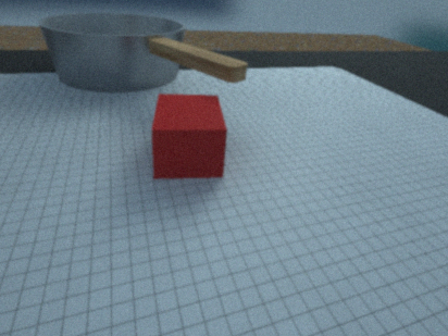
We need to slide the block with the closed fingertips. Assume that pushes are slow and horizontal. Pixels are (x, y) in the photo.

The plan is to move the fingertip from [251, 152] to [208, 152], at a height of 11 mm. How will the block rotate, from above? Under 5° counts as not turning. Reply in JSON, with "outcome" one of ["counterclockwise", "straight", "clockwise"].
{"outcome": "clockwise"}
